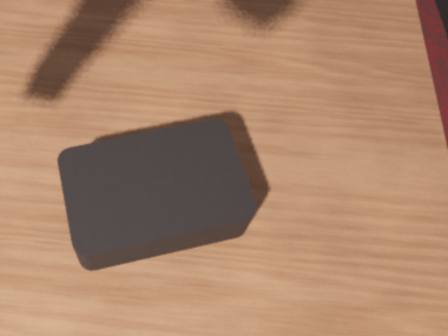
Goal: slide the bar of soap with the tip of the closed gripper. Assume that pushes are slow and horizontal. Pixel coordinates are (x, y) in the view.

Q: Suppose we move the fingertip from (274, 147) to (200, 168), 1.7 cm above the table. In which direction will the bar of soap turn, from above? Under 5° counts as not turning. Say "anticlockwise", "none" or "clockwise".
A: none
